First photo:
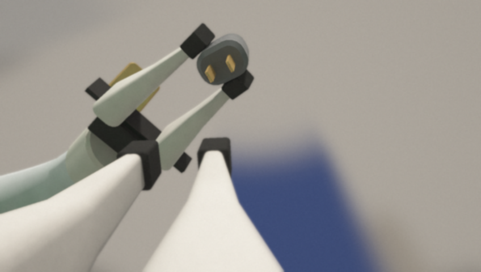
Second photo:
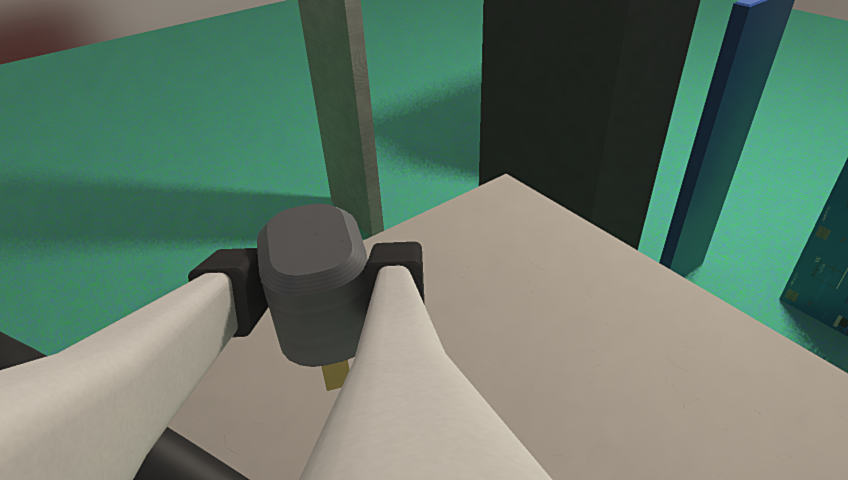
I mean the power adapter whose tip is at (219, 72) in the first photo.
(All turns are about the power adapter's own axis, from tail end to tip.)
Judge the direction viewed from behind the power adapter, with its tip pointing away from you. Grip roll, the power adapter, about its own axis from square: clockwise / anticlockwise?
anticlockwise
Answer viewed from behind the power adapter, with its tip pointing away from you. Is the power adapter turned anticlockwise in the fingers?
yes
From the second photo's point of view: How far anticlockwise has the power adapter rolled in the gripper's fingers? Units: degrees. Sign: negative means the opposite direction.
15
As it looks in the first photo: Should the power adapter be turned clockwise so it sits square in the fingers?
no
